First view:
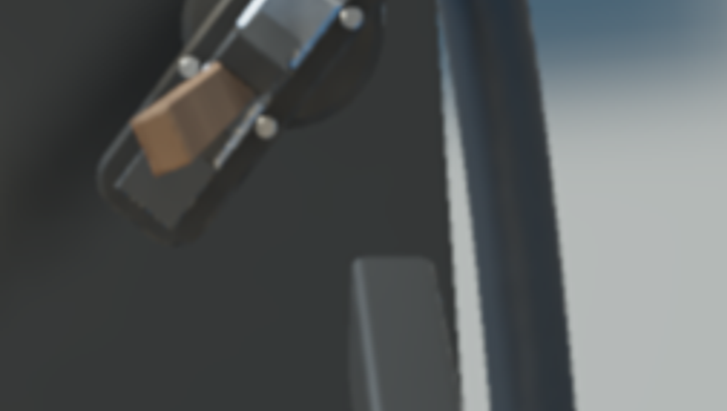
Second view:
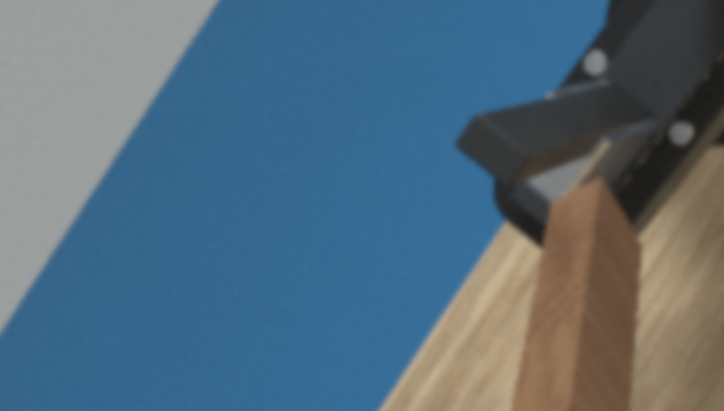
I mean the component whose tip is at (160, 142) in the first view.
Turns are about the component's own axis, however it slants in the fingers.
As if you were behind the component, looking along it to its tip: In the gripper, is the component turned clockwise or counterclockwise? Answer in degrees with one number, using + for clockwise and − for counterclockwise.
-29
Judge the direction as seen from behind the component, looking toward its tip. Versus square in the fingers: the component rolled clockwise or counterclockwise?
Counterclockwise
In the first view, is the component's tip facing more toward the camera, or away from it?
Toward
